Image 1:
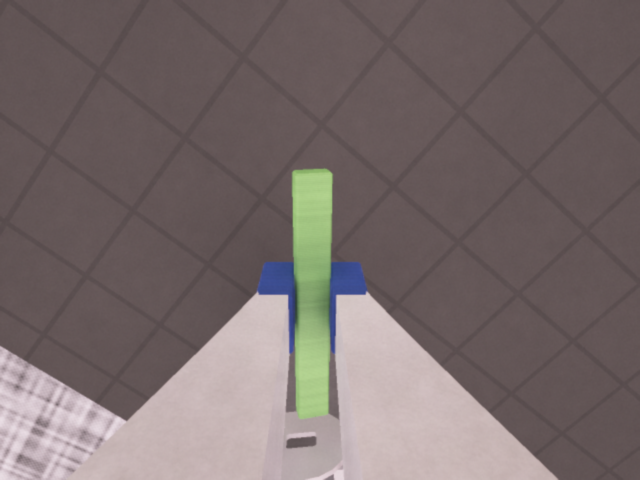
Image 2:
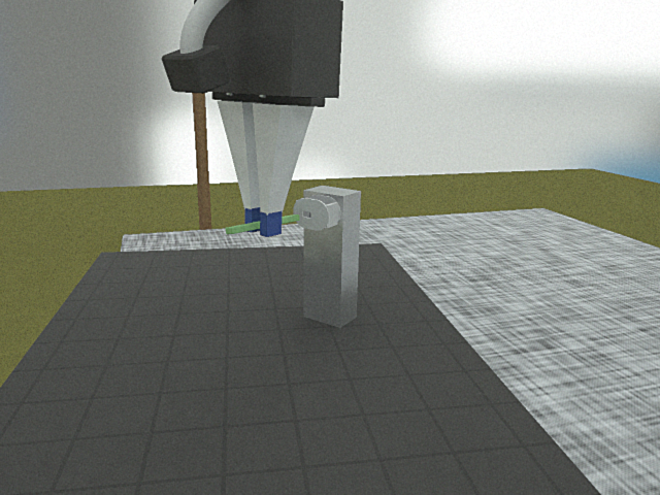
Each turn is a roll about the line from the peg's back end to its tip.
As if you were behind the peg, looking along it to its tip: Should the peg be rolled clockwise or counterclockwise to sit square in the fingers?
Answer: Clockwise
